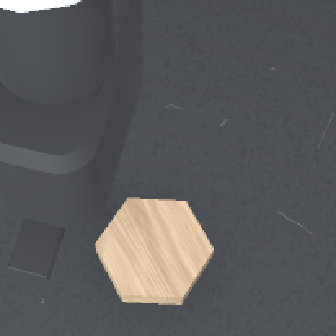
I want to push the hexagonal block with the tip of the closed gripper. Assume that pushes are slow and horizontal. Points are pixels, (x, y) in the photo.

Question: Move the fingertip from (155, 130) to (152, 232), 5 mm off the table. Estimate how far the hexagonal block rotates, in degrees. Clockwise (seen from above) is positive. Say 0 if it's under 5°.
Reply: 0
